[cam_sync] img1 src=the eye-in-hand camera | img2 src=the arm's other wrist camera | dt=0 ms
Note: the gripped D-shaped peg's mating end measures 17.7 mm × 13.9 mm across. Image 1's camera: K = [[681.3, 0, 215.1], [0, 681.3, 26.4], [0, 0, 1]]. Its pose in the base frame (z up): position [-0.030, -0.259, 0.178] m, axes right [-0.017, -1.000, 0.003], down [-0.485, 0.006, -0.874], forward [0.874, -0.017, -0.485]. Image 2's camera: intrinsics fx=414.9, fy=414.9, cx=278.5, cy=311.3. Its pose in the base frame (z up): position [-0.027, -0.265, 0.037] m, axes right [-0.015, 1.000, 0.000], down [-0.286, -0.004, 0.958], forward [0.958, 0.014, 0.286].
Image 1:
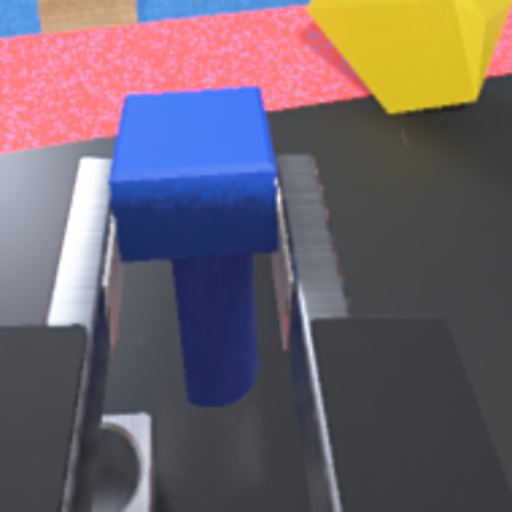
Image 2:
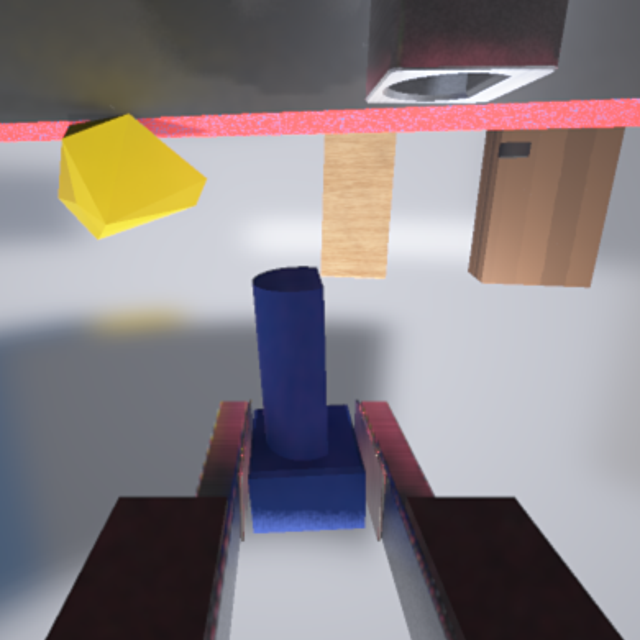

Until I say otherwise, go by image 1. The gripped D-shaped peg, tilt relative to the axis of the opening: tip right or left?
right
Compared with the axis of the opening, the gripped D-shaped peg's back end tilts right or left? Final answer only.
left
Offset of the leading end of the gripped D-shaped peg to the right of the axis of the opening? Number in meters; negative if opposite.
0.0261
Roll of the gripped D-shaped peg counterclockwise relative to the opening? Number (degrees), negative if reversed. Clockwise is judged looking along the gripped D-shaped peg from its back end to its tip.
-2
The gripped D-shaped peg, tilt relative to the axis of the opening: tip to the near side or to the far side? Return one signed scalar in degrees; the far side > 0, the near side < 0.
-5
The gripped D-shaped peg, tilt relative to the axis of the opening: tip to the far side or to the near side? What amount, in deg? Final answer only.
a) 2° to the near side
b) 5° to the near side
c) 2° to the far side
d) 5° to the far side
b
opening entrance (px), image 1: (93, 471)
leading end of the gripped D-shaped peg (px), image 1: (213, 366)
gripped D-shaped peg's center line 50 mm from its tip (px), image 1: (194, 154)
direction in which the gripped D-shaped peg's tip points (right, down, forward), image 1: [0.06, 0.91, 0.41]
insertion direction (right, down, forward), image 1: [0.00, 0.87, 0.49]
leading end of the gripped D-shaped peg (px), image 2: (295, 277)
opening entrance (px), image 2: (446, 88)
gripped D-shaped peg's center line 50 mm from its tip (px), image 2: (305, 473)
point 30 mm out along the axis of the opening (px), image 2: (428, 258)
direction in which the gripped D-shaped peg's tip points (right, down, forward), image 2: [-0.06, -0.93, -0.36]
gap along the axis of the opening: 0.0341 m
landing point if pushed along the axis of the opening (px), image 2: (297, 89)
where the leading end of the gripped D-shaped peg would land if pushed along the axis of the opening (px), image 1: (213, 463)
